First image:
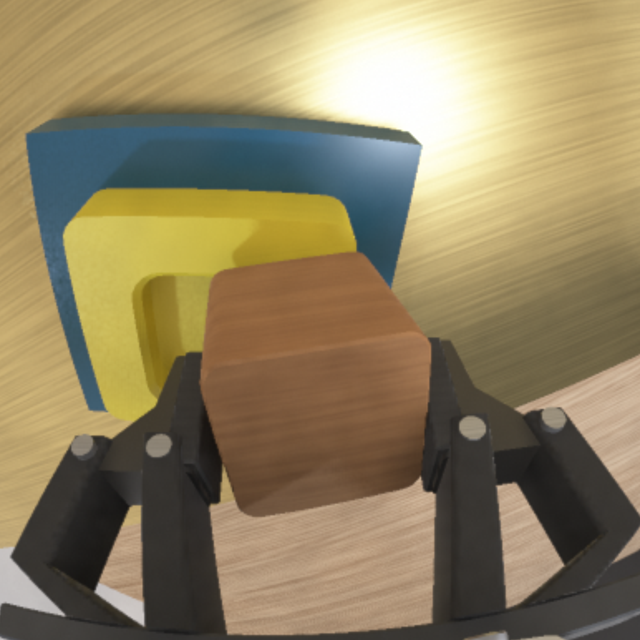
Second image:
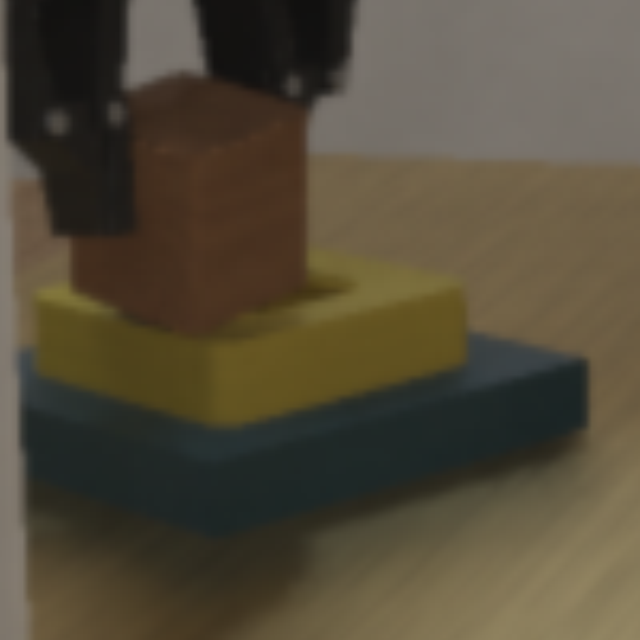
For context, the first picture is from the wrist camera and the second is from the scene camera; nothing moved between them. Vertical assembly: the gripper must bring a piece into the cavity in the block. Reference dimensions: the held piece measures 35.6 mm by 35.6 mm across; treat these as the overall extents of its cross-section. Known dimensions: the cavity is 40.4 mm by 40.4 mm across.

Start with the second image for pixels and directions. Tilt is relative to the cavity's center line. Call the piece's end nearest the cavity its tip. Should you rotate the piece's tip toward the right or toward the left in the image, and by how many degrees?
Toward the right, 3°
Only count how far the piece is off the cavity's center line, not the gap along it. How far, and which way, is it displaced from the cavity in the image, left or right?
7.3 mm left
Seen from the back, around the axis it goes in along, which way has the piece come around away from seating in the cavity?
Counterclockwise
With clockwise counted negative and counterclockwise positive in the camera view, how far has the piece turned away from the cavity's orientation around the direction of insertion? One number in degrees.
+9°
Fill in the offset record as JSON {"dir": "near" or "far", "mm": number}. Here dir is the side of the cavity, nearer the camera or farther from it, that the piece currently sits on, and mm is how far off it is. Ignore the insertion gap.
{"dir": "near", "mm": 19.5}
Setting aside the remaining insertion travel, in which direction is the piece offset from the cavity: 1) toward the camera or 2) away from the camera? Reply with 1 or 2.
1
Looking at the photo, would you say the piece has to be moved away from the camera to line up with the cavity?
Yes
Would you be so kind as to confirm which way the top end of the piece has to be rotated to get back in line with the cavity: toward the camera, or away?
Away
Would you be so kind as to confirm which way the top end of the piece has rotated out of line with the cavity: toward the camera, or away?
Toward
